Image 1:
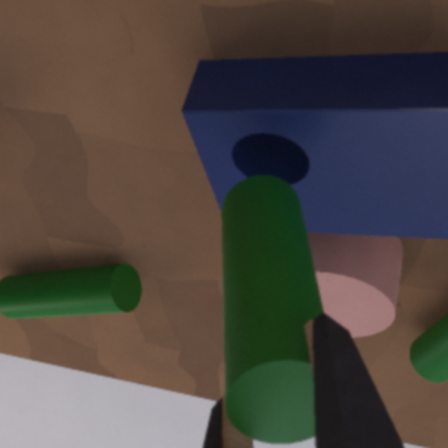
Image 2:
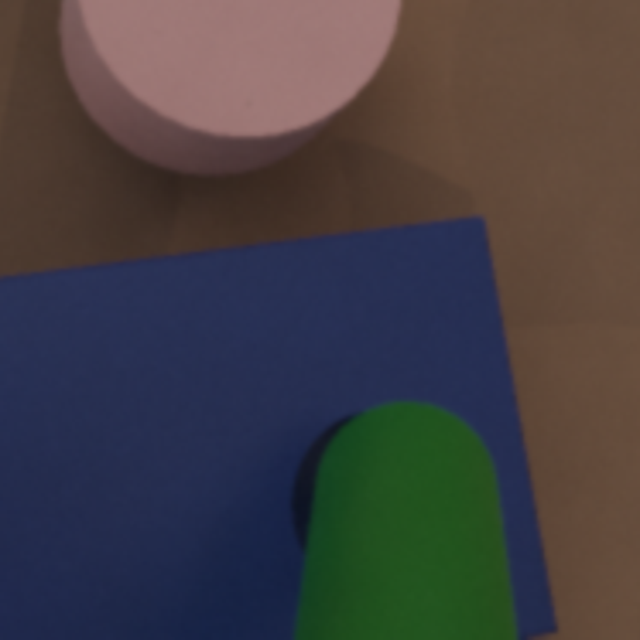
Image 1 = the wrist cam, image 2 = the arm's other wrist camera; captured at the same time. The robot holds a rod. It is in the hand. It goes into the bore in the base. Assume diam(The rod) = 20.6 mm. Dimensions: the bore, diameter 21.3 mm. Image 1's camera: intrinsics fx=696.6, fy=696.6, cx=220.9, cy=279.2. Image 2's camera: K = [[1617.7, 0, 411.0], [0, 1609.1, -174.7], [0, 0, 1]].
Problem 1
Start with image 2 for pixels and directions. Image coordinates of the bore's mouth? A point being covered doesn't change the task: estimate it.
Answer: (377, 502)
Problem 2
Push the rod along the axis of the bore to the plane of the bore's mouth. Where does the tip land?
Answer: (370, 495)
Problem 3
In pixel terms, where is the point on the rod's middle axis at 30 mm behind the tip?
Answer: (405, 622)
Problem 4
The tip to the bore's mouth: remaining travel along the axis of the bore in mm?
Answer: 16.3 mm
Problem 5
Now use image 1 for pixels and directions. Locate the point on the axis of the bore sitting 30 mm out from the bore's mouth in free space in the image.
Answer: (246, 253)
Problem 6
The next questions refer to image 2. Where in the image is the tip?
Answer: (406, 492)
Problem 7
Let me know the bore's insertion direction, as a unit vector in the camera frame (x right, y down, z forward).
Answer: [-0.28, 0.39, 0.88]
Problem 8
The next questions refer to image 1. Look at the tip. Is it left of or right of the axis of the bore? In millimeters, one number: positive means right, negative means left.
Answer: 1.0
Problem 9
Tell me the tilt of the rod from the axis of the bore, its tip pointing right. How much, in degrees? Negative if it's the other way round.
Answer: -10.1
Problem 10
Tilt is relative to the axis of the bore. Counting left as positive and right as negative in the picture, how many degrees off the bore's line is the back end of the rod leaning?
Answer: -10.1°
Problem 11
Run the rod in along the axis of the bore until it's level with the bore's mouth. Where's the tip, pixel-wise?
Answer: (273, 163)
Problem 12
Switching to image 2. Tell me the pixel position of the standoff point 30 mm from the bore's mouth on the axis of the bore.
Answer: (450, 496)
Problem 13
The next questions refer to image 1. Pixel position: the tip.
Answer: (261, 211)
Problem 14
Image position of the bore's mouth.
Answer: (270, 160)
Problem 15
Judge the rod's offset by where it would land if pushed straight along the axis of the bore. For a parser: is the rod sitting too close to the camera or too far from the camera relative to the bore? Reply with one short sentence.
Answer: It is too far from the camera.
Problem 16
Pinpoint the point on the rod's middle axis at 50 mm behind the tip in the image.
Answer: (275, 334)
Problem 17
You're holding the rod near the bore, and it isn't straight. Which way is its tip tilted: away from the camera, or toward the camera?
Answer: away
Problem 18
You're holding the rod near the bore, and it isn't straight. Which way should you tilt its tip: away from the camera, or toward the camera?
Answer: toward
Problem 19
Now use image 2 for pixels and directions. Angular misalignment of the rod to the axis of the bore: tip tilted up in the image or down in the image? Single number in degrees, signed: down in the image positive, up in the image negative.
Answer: -24.0
